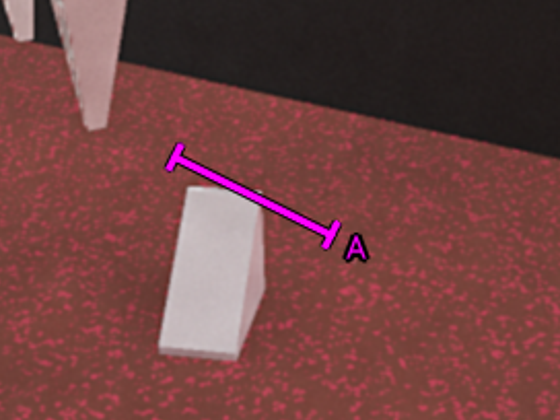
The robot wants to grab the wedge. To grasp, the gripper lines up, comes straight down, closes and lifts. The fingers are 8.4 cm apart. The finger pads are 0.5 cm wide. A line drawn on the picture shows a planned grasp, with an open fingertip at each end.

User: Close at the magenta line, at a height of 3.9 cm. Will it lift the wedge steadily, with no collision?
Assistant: No
